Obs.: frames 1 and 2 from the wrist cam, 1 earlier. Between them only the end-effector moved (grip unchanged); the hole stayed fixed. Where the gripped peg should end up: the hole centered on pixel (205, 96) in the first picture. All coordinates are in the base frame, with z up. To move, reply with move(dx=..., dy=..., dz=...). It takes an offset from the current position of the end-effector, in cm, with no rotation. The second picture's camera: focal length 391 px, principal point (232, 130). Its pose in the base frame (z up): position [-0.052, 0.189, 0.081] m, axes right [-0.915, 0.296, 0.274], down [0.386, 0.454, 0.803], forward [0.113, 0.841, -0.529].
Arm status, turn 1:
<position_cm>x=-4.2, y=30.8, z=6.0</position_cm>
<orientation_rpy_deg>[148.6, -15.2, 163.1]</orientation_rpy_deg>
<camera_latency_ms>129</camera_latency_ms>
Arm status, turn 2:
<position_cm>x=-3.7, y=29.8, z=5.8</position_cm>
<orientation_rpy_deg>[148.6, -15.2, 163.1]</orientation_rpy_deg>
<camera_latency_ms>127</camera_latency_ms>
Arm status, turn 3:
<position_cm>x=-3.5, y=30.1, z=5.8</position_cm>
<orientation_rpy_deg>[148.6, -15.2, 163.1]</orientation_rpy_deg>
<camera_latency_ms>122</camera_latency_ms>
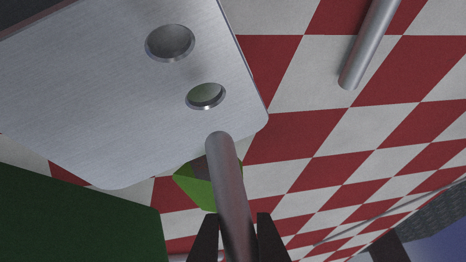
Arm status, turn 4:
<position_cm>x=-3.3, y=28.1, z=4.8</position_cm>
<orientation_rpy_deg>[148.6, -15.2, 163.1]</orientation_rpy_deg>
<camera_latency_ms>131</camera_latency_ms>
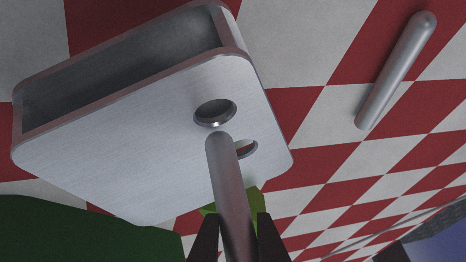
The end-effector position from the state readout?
x=-3.3, y=28.1, z=4.8
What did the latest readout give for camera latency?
131 ms
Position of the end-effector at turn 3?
x=-3.5, y=30.1, z=5.8
